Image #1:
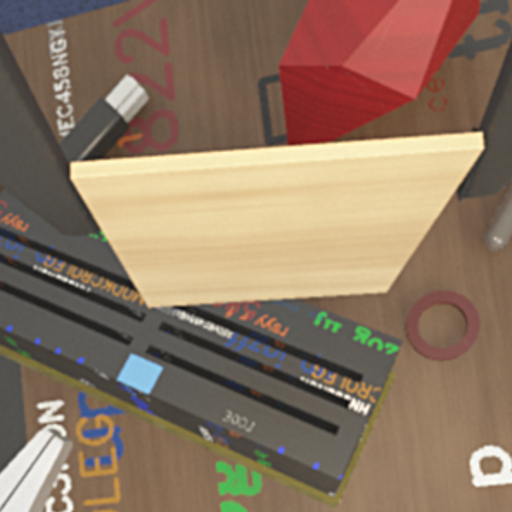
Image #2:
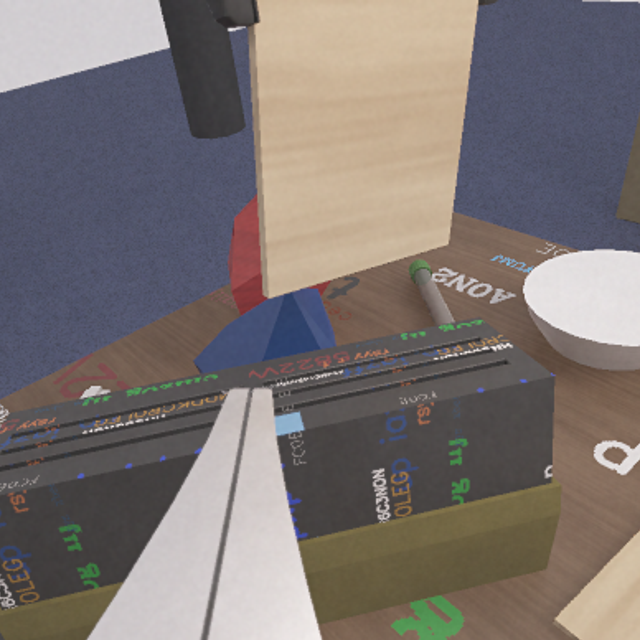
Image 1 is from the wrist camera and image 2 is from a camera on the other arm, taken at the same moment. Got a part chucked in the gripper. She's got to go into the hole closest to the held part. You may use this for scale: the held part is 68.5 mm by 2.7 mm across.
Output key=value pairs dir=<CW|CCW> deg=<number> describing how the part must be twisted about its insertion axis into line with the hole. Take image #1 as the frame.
dir=CW deg=28
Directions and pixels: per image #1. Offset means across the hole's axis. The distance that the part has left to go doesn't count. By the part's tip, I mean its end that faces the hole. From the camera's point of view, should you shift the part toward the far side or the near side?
The near side
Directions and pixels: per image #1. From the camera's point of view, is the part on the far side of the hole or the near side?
The far side
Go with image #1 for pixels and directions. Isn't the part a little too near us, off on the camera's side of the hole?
No
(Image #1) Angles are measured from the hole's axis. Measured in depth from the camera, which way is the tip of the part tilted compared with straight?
Away from the camera
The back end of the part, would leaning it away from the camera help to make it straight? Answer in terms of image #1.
Yes
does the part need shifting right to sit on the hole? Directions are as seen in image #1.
no
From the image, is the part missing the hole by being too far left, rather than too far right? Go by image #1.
No
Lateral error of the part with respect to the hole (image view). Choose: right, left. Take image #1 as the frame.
Right
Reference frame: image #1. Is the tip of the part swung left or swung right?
It's swung left.
